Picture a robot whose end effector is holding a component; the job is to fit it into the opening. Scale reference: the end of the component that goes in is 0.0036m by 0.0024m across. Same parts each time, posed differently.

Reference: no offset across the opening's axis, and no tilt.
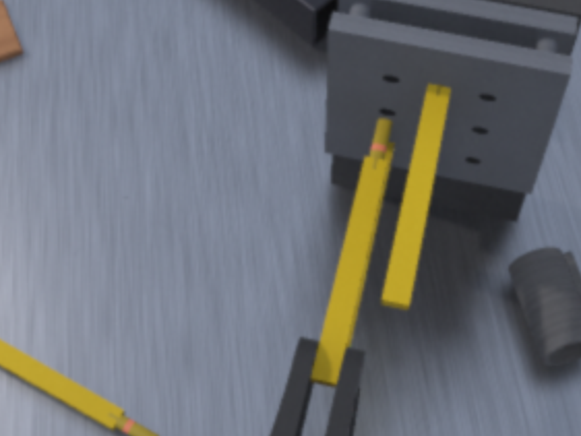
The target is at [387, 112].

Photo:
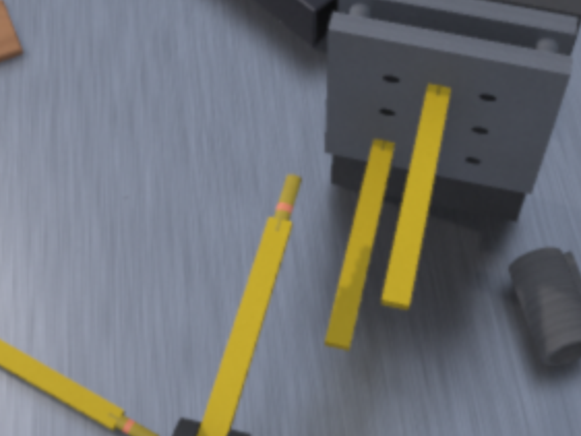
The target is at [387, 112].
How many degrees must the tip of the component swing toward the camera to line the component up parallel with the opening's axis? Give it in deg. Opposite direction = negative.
-3
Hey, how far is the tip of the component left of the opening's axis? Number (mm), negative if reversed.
17.5
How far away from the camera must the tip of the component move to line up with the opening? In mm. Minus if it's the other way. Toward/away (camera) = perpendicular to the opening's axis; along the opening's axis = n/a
3.6
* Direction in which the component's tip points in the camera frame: [0.25, -0.80, 0.54]

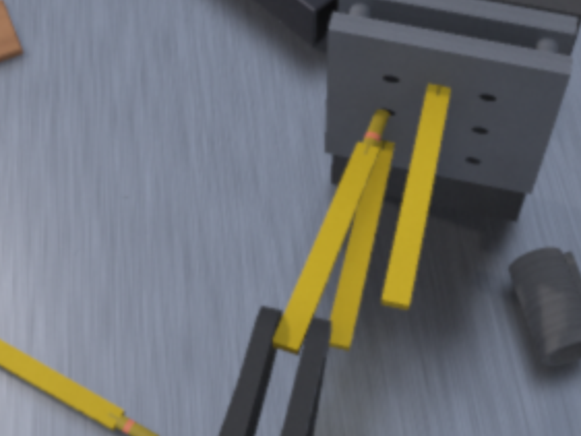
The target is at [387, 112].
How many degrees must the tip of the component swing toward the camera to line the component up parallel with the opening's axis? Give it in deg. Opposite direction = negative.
5
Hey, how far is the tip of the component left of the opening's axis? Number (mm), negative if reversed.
1.1
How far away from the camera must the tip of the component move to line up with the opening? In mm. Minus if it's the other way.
0.0
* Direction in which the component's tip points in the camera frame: [0.33, -0.70, 0.64]

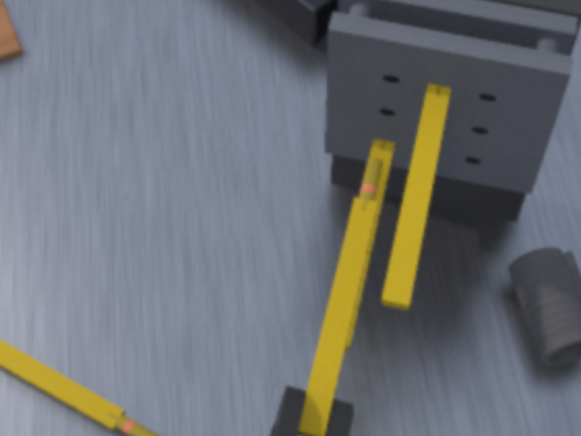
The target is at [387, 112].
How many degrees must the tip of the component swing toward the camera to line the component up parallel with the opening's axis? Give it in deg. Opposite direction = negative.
0
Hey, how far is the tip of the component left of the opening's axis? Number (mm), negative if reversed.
0.1
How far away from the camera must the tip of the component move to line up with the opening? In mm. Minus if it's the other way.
-0.1
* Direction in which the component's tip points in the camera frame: [0.22, -0.78, 0.59]

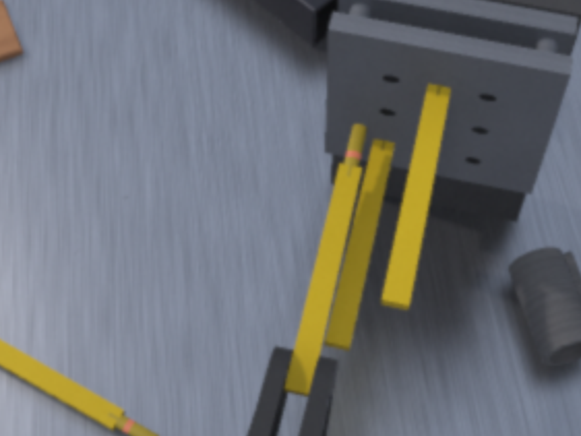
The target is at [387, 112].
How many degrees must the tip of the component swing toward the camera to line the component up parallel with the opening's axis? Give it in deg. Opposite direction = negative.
-4
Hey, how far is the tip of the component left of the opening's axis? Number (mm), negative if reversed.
5.7
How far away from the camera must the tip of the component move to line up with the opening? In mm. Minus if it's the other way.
-4.9
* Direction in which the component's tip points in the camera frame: [0.21, -0.83, 0.52]
